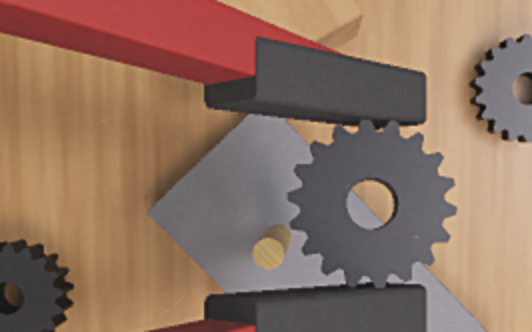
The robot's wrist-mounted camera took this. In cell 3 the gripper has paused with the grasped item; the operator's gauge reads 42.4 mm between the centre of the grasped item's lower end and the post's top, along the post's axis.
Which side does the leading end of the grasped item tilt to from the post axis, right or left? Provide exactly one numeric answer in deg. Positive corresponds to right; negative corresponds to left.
-1
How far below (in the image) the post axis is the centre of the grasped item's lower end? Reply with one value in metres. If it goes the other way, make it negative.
-0.015
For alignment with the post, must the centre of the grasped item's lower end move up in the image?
No
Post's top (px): (268, 253)
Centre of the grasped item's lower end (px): (369, 204)
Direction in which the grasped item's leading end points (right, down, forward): [-0.07, 0.00, 1.00]
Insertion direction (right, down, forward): [-0.06, -0.09, 0.99]
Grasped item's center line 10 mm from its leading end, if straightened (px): (372, 208)
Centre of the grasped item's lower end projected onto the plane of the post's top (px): (361, 193)
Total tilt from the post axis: 5 deg
